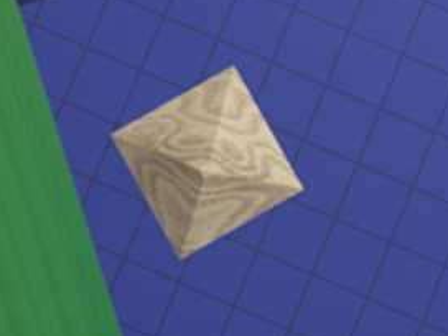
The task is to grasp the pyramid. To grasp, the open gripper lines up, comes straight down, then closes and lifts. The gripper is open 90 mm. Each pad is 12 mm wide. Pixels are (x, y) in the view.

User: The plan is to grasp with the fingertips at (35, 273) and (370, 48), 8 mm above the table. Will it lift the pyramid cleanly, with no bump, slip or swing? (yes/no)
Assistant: no
